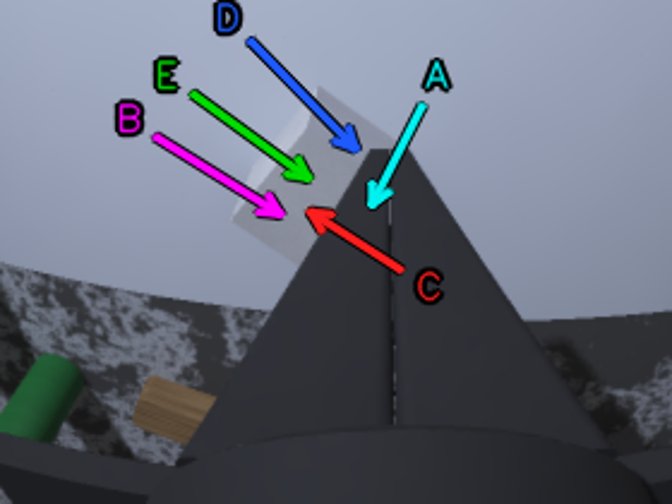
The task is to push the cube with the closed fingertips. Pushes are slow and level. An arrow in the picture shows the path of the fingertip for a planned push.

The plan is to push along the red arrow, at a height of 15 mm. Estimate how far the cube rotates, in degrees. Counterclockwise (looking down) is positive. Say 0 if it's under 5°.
-38
